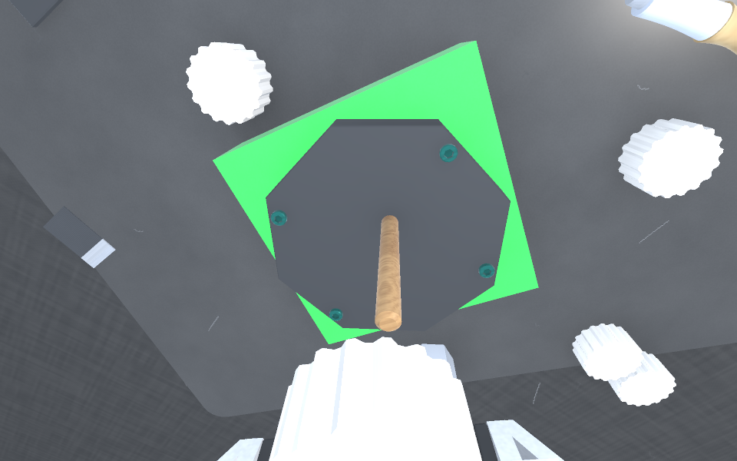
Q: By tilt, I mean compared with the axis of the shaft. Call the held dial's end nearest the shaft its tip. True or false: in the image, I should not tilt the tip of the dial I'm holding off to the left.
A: True

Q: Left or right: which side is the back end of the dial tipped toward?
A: Right

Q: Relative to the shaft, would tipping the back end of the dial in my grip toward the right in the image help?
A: No

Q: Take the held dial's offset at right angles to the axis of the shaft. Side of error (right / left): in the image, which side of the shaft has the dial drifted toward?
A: Left

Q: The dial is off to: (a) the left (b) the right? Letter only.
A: a

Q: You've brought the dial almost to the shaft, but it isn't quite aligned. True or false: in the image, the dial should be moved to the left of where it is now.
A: False

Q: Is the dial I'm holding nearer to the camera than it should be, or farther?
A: It's nearer than it should be.
